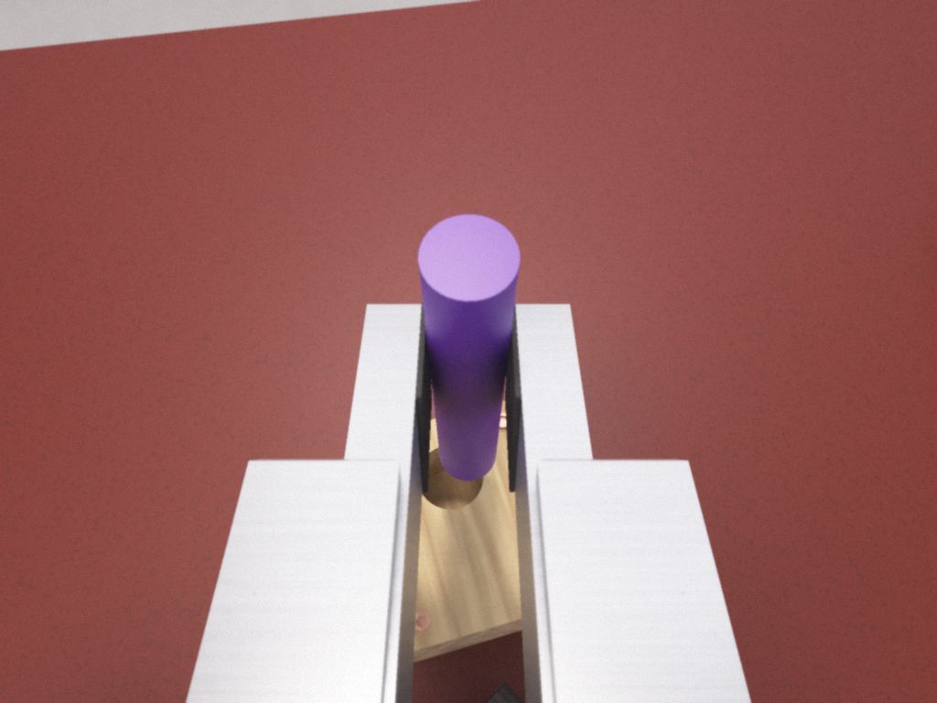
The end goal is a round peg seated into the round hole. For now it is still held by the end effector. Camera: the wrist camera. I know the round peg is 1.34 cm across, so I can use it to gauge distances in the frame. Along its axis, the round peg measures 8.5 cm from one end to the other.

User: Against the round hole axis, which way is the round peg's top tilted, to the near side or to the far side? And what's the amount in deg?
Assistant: 0 degrees

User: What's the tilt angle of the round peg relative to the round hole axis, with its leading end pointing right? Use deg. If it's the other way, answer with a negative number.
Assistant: 0

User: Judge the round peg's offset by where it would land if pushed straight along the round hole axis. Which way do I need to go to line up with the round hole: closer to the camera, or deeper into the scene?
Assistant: Closer to the camera.

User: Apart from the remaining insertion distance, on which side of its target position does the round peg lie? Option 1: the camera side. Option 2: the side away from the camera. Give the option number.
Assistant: 2

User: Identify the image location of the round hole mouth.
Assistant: [450, 476]

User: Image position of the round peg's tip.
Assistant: [467, 453]

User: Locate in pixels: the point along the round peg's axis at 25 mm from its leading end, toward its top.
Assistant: [468, 415]

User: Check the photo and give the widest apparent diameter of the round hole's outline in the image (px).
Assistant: 66 px

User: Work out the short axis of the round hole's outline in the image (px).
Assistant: 64 px

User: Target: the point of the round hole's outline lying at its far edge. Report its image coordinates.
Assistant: [449, 445]

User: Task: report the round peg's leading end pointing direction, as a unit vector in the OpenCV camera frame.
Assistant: [0.00, 0.43, 0.90]

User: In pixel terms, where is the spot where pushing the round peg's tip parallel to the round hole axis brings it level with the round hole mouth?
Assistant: [467, 469]

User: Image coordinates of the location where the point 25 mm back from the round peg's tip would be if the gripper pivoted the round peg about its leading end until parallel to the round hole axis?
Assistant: [467, 416]
